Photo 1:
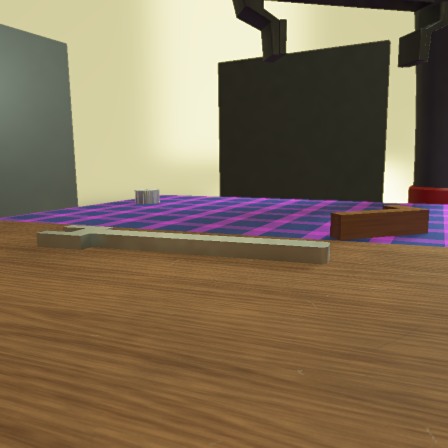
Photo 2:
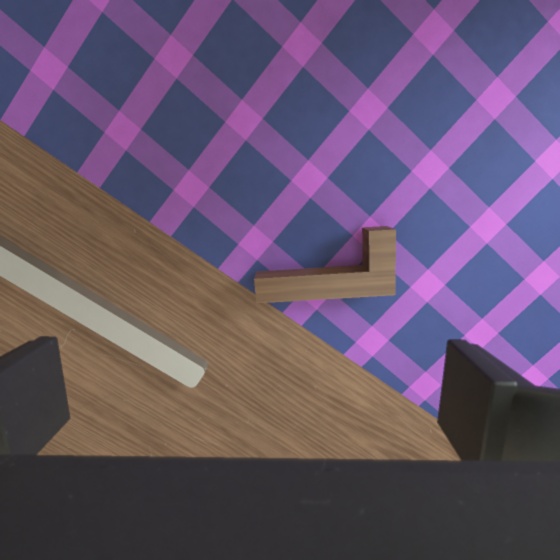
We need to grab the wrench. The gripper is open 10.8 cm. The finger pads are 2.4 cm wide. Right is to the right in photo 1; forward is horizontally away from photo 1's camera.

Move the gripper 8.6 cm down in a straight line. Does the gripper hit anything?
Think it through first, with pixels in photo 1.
Path of the gripper's tip: (346, 61) to (342, 173)
Height above the table: 13.7 cm to 5.1 cm
Nothing is in the way.
Answer: No
